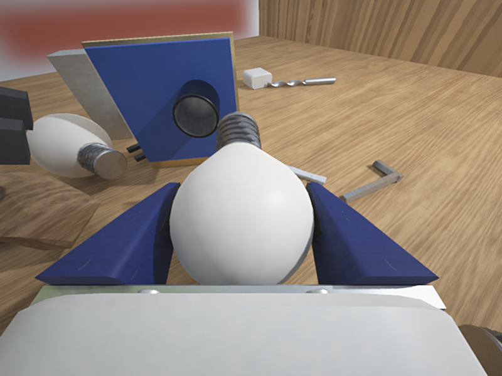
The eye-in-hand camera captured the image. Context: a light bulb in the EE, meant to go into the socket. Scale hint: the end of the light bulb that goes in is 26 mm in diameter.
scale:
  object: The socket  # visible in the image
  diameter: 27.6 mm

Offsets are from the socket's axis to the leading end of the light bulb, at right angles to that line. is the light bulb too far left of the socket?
no
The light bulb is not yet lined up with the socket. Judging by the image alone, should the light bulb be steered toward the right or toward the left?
Toward the left
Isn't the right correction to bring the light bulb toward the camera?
No
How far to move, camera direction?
6.7 mm away from the camera.
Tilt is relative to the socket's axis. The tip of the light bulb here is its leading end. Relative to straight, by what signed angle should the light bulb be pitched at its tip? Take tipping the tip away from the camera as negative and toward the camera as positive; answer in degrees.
-10°
